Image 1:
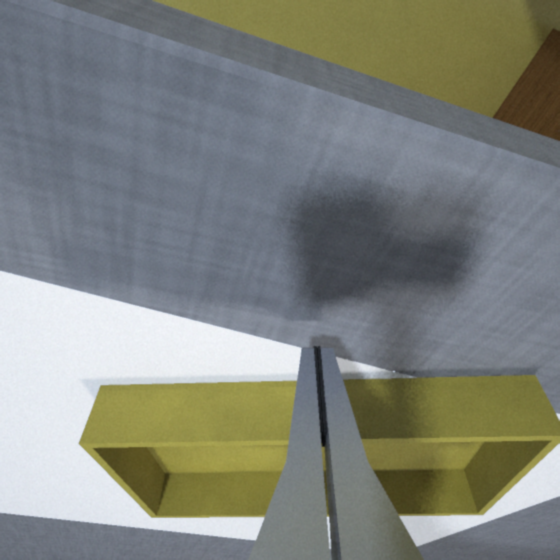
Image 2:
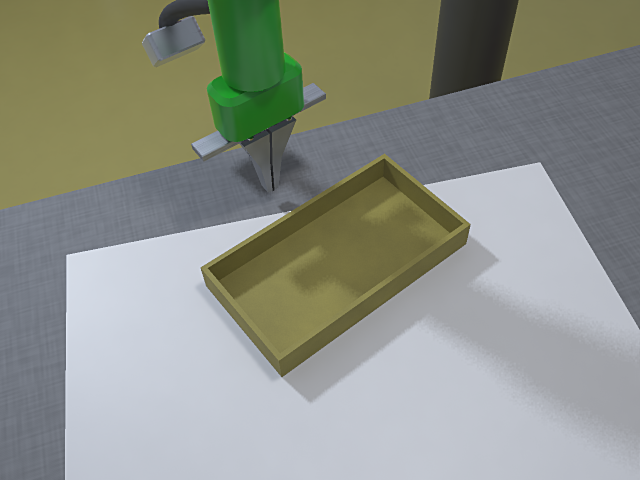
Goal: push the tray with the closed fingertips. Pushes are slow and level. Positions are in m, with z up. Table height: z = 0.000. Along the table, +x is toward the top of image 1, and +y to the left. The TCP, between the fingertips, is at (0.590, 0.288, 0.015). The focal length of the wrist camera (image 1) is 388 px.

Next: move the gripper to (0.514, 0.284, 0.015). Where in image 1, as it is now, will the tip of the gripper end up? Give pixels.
(314, 450)

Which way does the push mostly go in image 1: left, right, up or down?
down

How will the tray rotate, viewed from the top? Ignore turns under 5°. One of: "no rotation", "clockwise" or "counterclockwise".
no rotation
